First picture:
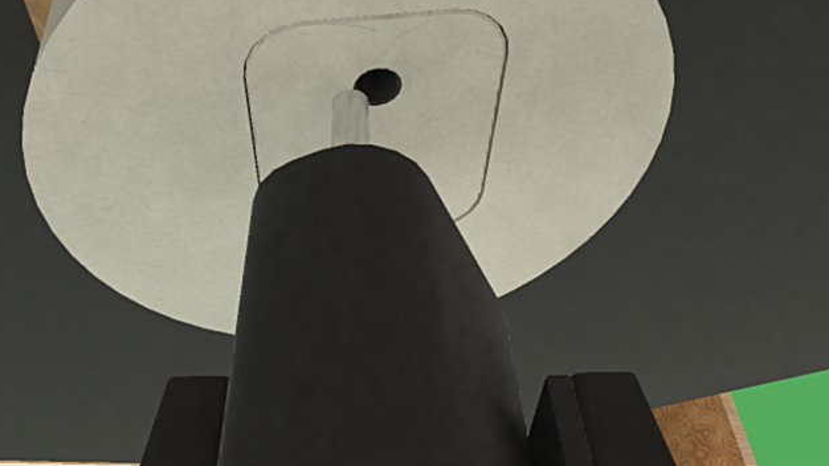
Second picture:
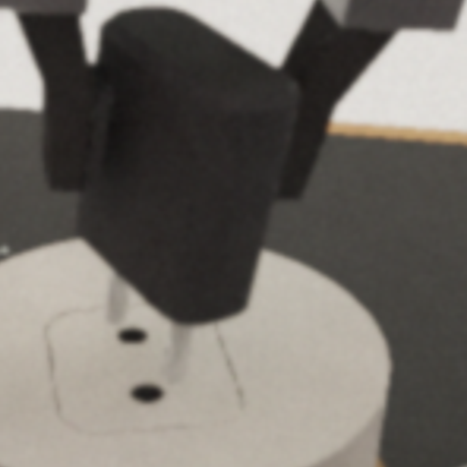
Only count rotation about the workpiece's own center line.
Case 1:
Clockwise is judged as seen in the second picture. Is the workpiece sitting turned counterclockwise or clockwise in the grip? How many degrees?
counterclockwise, 25°

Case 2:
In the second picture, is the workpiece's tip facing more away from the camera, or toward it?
away

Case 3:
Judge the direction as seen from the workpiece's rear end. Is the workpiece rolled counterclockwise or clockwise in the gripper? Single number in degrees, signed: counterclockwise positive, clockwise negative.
25
